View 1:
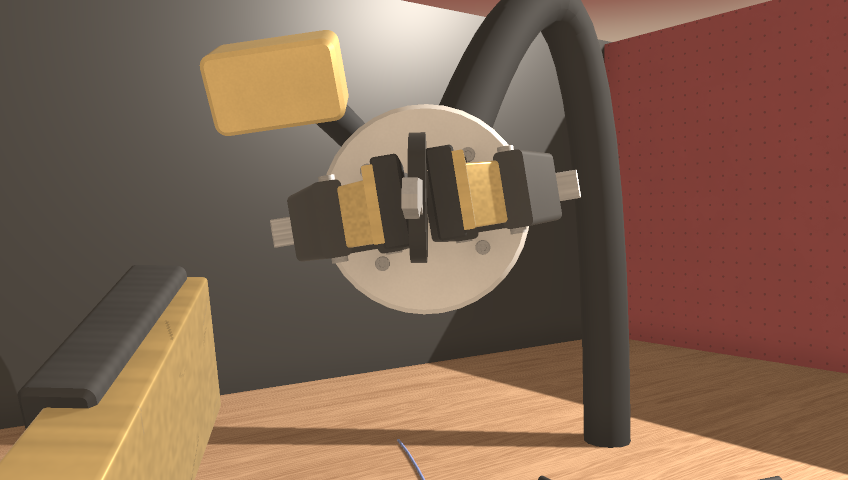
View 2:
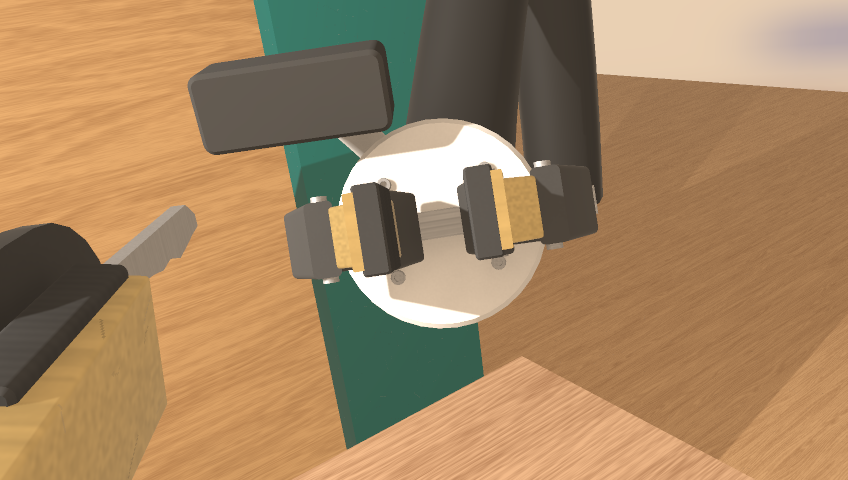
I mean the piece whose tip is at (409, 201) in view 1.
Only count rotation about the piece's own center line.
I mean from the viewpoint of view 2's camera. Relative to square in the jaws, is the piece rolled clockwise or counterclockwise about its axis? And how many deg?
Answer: Counterclockwise, 9°
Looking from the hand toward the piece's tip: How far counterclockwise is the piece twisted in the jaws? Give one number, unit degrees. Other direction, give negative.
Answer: 9
